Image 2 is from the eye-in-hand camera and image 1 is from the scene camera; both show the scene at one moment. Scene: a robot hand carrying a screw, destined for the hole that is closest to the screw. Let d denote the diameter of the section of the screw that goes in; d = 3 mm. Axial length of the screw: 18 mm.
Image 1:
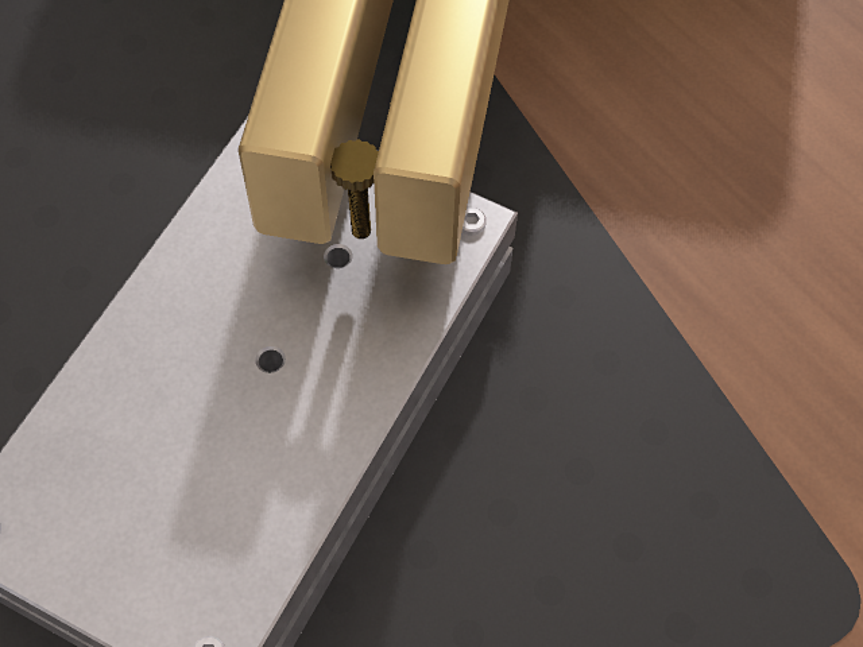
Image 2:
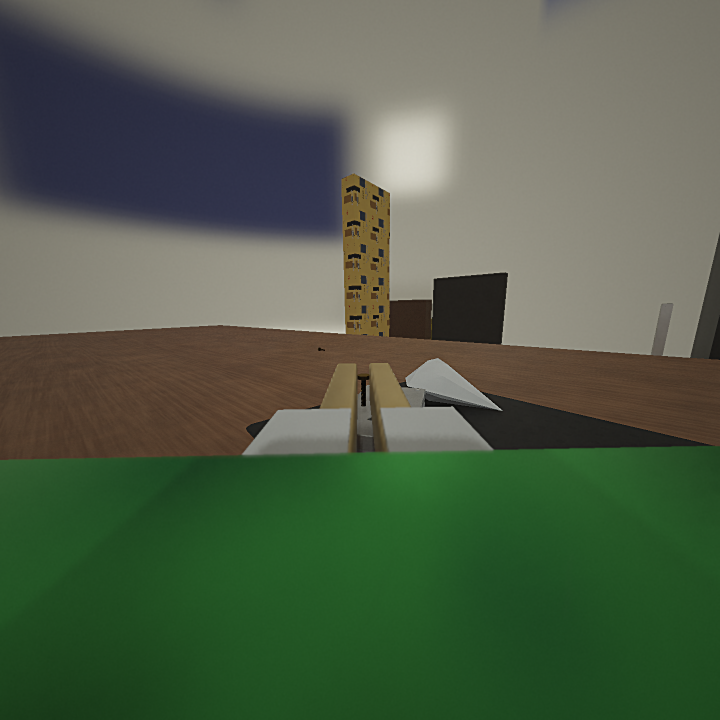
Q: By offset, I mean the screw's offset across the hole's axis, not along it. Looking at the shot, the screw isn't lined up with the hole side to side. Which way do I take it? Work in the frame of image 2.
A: Right
